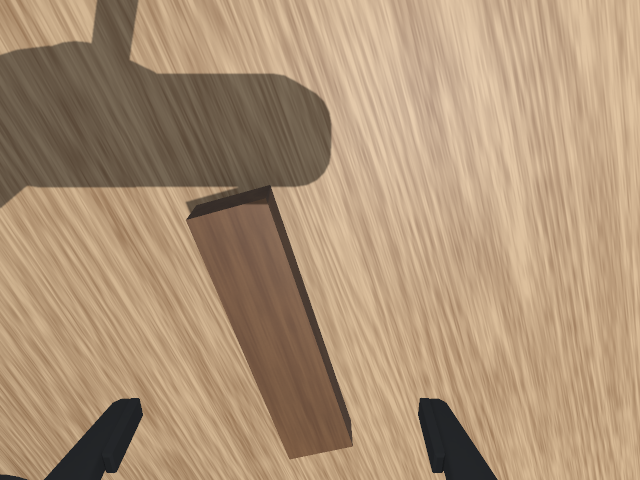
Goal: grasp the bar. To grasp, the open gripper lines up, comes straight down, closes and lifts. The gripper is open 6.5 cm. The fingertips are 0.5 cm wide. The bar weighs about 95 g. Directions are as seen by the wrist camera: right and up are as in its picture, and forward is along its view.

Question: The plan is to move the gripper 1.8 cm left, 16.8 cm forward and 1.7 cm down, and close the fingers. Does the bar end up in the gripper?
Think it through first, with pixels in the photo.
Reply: Open fingertips: [219, 333] and [329, 333]
Their height above the table: 0.9 cm
Way in: clear.
The fingers overlap it by 1.3 cm from their tips.
Width at the pads: 4.5 cm
Once gripped, the pads press on it about 15° from head-on.
Weight: about 95 g
Center of mass: [280, 335], 0.2 cm horizontally from the middle of where it's gripped
The pads can hold that.
Answer: Yes.
